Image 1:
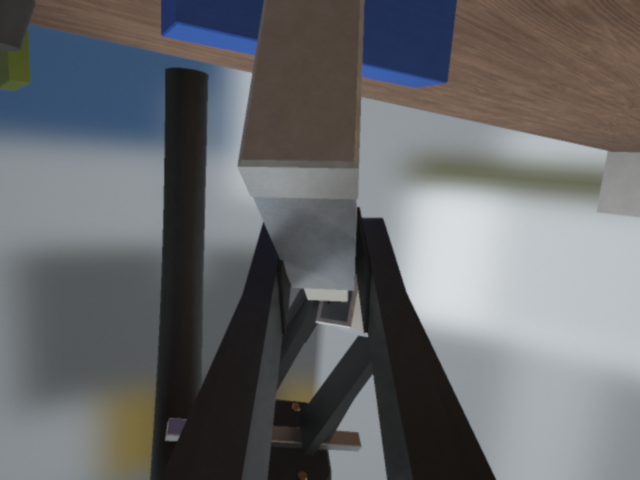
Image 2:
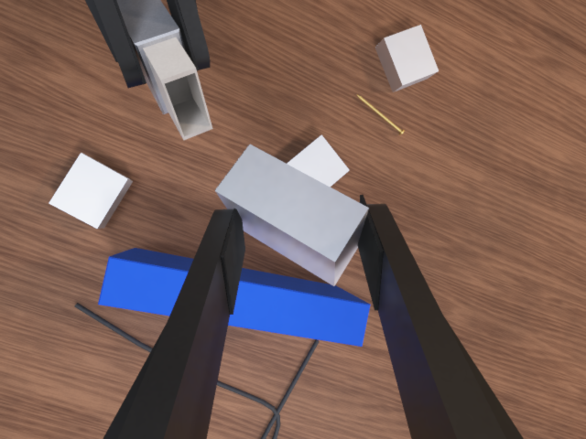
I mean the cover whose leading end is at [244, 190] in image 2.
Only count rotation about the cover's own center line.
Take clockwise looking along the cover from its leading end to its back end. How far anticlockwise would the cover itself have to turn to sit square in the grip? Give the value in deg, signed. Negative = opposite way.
6
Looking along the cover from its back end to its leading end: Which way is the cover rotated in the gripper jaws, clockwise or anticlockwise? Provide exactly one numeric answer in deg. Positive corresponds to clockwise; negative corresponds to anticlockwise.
-6
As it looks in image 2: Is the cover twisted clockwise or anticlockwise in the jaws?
Anticlockwise
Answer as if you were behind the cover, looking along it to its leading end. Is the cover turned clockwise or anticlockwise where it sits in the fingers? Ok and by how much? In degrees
Anticlockwise, 6 degrees
